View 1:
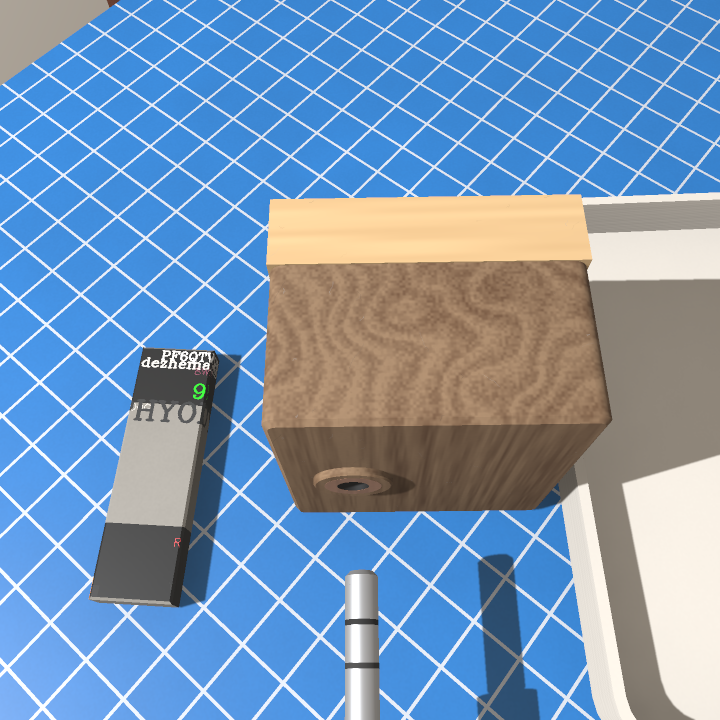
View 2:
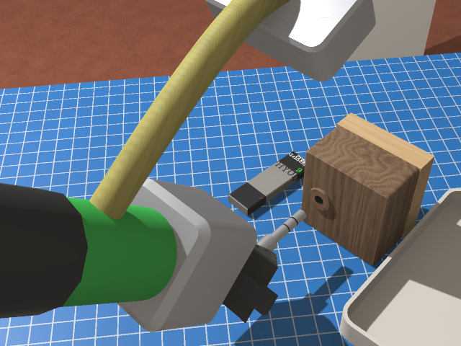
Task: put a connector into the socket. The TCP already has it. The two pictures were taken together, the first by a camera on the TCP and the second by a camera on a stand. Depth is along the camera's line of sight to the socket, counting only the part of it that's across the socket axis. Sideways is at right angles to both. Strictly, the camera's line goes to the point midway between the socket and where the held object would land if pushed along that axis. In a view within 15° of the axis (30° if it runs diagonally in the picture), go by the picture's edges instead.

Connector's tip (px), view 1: (361, 571)
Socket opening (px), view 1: (353, 486)
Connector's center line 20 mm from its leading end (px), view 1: (362, 683)
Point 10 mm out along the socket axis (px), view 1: (353, 533)
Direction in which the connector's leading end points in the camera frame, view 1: [-0.01, -0.91, 0.42]
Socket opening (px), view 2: (318, 200)
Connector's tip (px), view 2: (303, 213)
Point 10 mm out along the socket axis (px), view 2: (309, 208)
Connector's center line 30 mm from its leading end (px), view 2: (271, 240)
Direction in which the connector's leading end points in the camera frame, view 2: [0.69, -0.52, 0.50]
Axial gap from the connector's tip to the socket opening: 18.1 mm
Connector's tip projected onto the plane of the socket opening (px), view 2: (321, 197)
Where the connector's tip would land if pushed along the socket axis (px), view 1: (360, 481)

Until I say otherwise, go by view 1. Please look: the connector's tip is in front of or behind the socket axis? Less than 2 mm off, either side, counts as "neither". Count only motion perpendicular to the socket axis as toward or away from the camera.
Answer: In front

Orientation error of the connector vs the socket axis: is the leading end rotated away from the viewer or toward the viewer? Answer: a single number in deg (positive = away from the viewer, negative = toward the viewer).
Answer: 0.0
